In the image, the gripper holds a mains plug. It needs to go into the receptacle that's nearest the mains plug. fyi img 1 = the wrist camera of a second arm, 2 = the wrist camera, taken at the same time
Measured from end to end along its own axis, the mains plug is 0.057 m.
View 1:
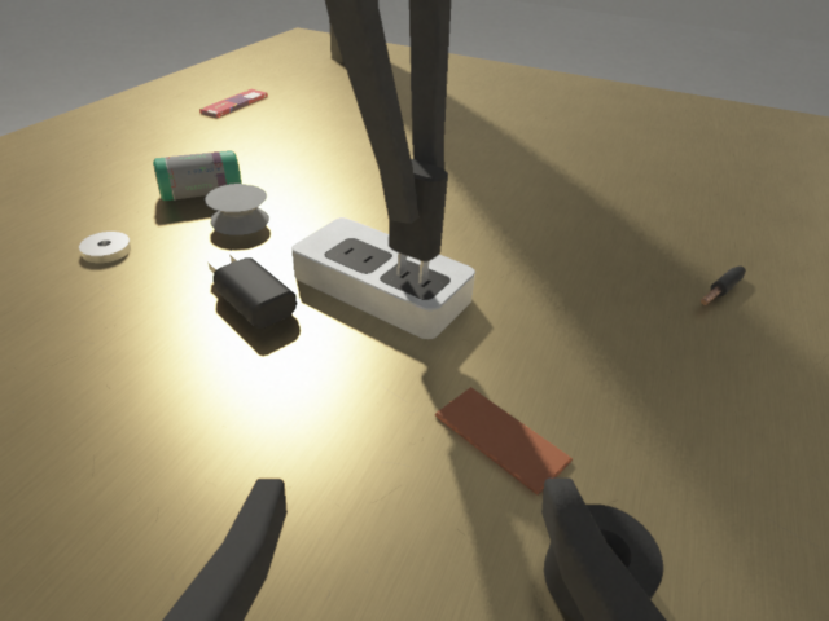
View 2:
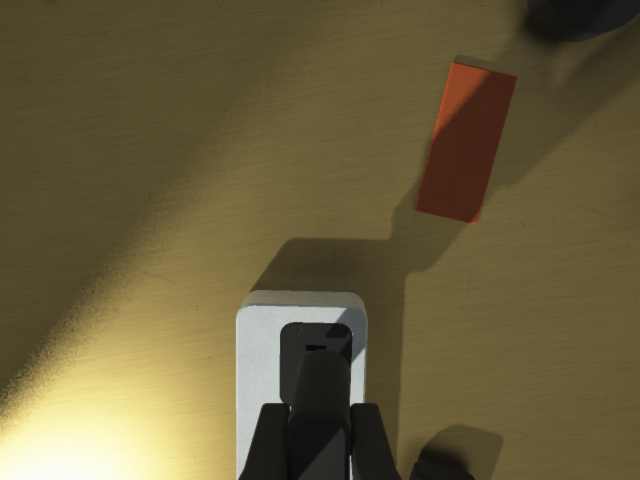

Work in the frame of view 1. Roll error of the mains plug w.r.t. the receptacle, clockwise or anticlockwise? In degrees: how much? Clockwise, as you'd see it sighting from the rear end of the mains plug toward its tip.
anticlockwise, 1 degree
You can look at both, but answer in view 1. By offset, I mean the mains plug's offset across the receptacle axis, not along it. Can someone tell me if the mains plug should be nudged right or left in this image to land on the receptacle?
It should be nudged right.
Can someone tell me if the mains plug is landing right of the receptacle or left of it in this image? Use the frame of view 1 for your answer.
It's landing left of it.
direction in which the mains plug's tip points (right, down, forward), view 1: [-0.06, 0.81, 0.59]
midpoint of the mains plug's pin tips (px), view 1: [412, 277]
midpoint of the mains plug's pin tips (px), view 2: [325, 368]
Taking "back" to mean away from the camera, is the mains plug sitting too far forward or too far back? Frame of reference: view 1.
too far forward
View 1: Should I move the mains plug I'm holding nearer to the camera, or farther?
I should move it farther.
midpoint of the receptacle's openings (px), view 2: [315, 365]
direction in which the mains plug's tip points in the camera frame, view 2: [0.04, -0.18, 0.98]
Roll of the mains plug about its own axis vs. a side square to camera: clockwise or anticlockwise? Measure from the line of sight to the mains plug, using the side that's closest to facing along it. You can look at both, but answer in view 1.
clockwise
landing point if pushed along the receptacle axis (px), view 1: [412, 282]
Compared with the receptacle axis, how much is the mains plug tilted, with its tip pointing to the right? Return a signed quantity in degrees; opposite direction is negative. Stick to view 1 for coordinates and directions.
0
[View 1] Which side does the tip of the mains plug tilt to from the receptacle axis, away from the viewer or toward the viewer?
toward
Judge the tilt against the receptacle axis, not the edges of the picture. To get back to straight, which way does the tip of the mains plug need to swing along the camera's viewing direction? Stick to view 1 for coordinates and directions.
Away from the camera
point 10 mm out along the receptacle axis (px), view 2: [315, 377]
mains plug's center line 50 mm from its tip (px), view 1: [418, 183]
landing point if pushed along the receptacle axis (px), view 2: [325, 365]
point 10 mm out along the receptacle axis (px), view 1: [416, 262]
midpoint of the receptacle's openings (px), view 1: [415, 279]
